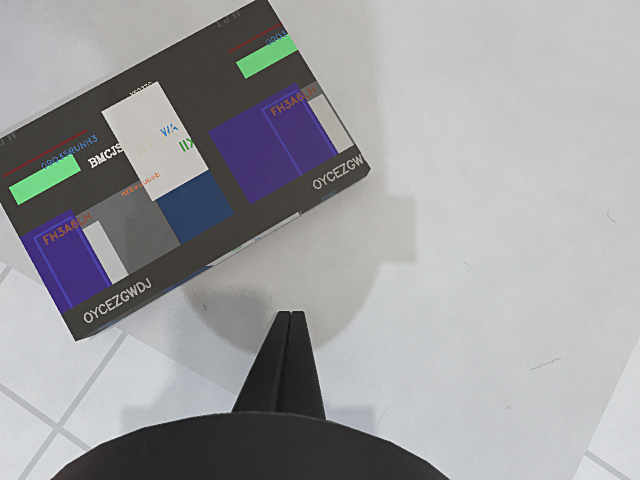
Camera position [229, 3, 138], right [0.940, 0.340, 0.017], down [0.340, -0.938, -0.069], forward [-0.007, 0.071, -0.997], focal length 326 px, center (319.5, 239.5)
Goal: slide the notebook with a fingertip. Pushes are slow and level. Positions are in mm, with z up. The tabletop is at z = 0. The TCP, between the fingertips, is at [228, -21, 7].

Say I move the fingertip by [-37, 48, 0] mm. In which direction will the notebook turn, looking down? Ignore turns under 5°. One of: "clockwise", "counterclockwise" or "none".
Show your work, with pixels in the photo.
The push goes from [291, 320] to [246, 176].
In the photo, it goes mostly up.
The center of mass is at [179, 165].
The push's line passes right of the center of mass.
Pushing up, right of the center of mass, turns it counterclockwise.
Answer: counterclockwise
